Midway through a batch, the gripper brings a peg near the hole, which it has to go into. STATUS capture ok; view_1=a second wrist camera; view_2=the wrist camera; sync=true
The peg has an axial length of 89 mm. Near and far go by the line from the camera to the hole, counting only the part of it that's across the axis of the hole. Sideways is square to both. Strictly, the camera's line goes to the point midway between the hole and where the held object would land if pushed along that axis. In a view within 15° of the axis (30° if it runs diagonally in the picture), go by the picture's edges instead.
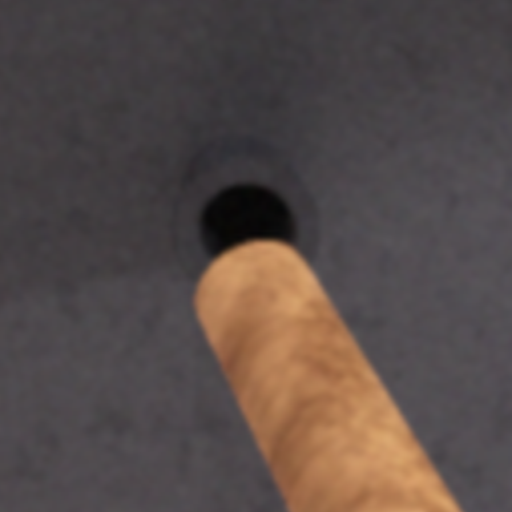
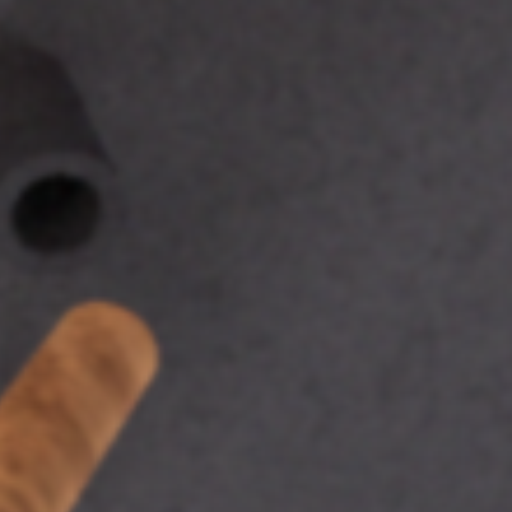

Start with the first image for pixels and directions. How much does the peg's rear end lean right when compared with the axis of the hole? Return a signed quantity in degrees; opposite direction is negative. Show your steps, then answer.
Tip at (249, 285)
30 mm back along its center line: (342, 455)
If it were straight, that would be at (260, 346)
The difference has a component of 84.6 px right
At about 10.45 px/mm, that's 84.6 / 10.45 = 8.1 mm
Its rear end leans asin(8.1 / 30) = 16° that way, so its tip points left
Final answer: +16
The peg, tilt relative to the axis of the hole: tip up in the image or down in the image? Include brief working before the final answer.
Tip at (249, 285)
30 mm back along its center line: (342, 455)
If it were straight, that would be at (260, 346)
The difference has a component of 121.5 px down in the image
At about 10.11 px/mm, that's 121.5 / 10.11 = 12.0 mm
Its rear end leans asin(12.0 / 30) = 24° that way, so its tip points up in the image
Final answer: up
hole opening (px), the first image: (246, 230)
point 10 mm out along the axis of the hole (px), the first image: (248, 240)
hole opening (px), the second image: (56, 215)
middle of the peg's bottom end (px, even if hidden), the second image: (108, 345)
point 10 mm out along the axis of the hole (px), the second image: (67, 245)
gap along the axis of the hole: 40.5 mm
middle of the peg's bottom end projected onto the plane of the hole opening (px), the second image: (57, 210)
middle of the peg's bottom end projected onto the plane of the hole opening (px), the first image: (241, 234)
